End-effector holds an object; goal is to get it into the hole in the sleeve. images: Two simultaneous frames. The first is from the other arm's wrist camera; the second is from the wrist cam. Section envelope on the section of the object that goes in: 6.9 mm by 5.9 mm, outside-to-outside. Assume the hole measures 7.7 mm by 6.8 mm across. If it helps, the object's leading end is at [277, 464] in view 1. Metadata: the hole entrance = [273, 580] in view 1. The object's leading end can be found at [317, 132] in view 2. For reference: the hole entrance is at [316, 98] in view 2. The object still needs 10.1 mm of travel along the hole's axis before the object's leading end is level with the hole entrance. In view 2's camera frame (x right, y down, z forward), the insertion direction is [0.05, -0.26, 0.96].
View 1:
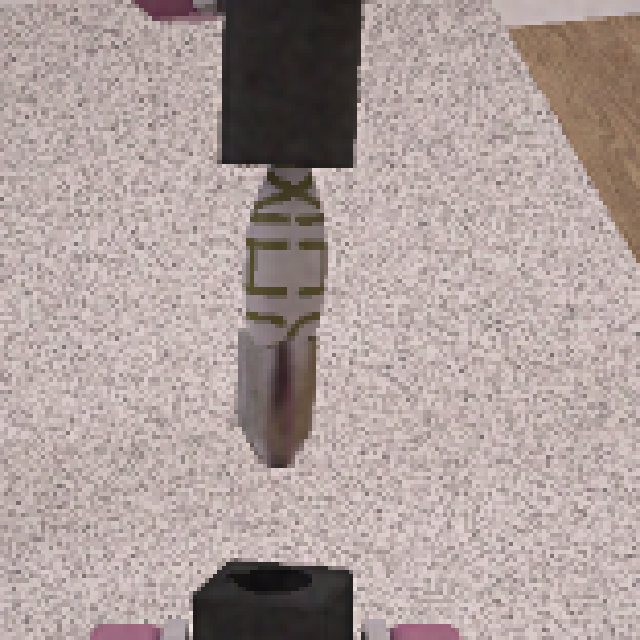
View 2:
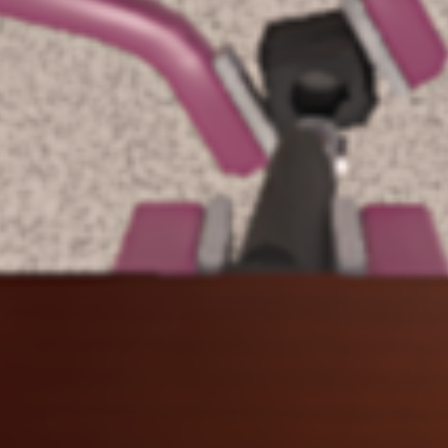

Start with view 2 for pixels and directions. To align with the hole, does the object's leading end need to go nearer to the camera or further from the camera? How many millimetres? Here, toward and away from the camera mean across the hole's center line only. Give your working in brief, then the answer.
View 2: tip at [317, 132], hole at [316, 98]
View 1: tip at [277, 464], hole at [273, 580]
Let g be the gap along the axis, d the offset away from view 2's camera, and s the offset to the right in view 2
s ≈ 0.5 mm
In view 2 it looks 4.1 mm out along the axis: 0.26 g + 0.97 d - 0.01 s = 4.1
In view 1 it looks 10.0 mm out along the axis: 0.94 g + 0.27 d + 0.18 s = 10.0
Solving: g = 10.1 mm, d = 1.5 mm
So: nearer, 1.5 mm
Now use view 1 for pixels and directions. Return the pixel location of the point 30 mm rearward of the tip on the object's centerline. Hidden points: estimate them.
[292, 97]
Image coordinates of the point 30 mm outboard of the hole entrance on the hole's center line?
[268, 228]
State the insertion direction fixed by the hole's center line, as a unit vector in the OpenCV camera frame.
[0.02, 0.96, 0.29]
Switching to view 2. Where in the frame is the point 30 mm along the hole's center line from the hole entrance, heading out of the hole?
[310, 171]
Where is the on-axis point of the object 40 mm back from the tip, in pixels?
[286, 267]
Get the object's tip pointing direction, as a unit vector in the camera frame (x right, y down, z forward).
[0.10, -0.28, 0.95]
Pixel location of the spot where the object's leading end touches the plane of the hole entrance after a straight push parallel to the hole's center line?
[318, 110]
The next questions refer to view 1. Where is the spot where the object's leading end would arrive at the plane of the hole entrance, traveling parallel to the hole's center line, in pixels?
[279, 574]
